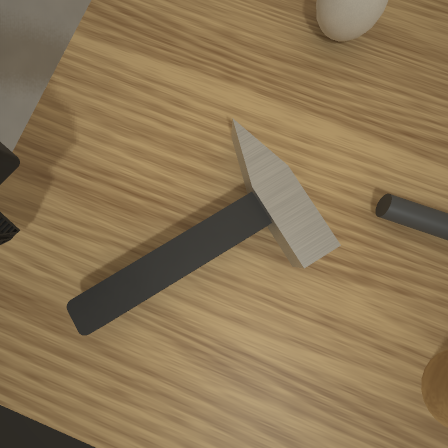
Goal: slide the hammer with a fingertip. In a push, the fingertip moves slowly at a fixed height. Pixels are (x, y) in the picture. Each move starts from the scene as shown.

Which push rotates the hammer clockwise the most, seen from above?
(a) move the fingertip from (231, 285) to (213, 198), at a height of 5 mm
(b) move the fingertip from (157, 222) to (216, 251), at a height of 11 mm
(a)

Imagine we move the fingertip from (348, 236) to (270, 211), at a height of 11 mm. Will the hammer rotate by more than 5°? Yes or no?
Yes
